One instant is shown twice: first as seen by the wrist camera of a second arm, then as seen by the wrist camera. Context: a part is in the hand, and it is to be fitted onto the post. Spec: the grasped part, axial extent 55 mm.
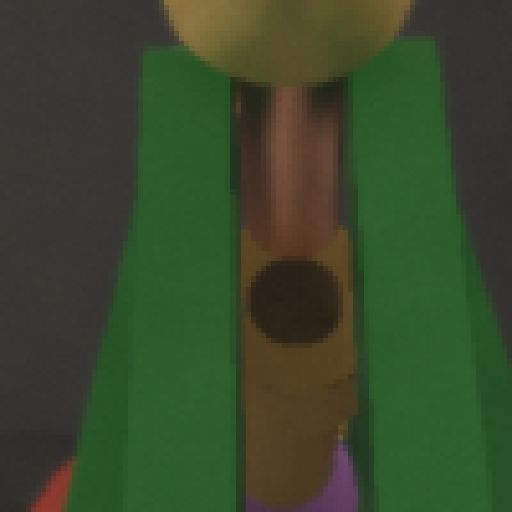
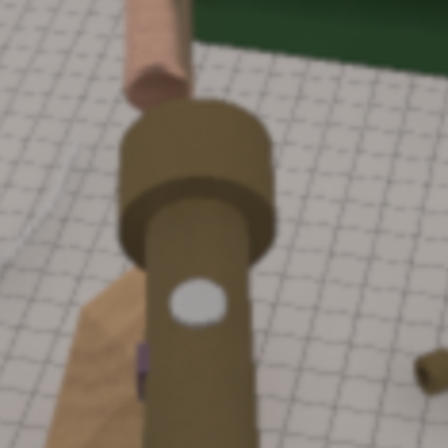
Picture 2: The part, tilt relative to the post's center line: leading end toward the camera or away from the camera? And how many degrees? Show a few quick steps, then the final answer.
If it were straight, the part would be seen about 49° from end-on
It's seen about 46° from end-on
Its tail end leans 49 - 46 = 3° toward the camera, so its leading end points away from the camera
Final answer: Away, 3°

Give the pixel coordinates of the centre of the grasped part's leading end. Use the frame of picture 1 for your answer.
(295, 301)

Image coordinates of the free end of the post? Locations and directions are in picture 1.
(292, 219)

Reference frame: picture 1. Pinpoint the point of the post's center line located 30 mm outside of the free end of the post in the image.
(295, 385)

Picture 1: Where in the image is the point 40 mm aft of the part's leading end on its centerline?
(279, 484)

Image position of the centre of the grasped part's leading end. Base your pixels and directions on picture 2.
(195, 153)

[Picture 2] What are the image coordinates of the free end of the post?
(158, 94)

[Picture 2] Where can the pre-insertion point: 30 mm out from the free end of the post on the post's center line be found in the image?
(160, 390)

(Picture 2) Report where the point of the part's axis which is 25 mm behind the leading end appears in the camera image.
(200, 399)

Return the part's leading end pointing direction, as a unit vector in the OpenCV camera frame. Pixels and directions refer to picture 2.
[0.02, -0.89, 0.46]

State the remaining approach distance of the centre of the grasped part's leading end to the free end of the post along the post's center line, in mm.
6.3 mm

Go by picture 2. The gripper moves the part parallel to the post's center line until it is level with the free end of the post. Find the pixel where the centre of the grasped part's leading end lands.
(194, 96)

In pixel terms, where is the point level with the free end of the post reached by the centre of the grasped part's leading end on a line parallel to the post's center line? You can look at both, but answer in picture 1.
(295, 261)

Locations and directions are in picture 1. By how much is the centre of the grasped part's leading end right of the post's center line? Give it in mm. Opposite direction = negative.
0.1

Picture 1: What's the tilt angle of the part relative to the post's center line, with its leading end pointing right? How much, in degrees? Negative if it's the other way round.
2
